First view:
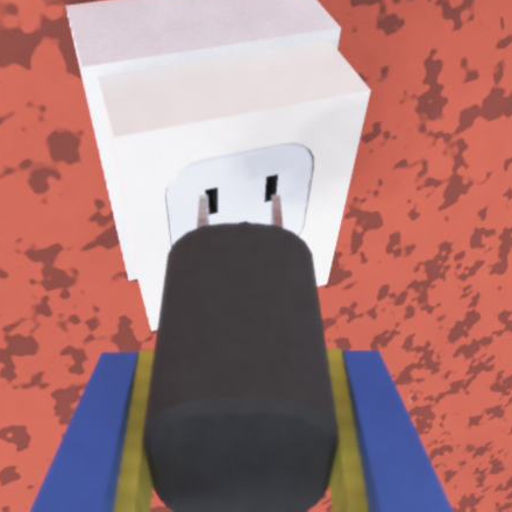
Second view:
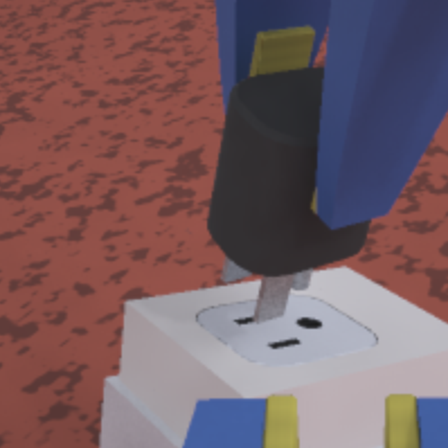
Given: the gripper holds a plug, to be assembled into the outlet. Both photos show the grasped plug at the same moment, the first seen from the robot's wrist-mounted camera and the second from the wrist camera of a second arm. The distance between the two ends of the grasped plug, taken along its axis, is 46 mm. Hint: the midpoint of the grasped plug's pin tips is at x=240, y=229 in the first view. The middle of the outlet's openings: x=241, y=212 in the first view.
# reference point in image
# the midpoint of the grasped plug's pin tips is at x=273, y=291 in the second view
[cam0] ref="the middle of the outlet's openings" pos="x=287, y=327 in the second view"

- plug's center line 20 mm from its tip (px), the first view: x=240, y=312
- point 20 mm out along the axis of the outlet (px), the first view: x=274, y=286
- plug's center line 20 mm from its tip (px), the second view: x=291, y=214
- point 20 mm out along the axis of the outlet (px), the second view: x=298, y=239
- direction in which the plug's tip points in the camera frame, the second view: [-0.21, 0.81, 0.55]
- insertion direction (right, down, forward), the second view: [-0.13, 0.96, 0.26]
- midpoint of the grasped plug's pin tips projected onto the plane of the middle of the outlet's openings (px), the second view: x=267, y=341
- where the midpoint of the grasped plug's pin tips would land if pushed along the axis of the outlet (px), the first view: x=222, y=189
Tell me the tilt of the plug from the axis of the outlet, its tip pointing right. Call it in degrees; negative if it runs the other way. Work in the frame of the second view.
-5
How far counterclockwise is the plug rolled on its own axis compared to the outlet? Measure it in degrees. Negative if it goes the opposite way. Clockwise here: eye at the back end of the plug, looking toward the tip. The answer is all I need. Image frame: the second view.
0
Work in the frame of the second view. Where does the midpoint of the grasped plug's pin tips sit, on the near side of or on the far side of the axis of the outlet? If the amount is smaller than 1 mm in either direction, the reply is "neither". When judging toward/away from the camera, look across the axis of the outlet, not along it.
near side
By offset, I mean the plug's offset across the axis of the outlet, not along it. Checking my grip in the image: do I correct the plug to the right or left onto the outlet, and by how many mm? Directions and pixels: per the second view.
Right, 3.7 mm
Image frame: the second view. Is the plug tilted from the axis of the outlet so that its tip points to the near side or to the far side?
far side
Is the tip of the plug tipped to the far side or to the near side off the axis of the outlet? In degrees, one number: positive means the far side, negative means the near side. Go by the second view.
19
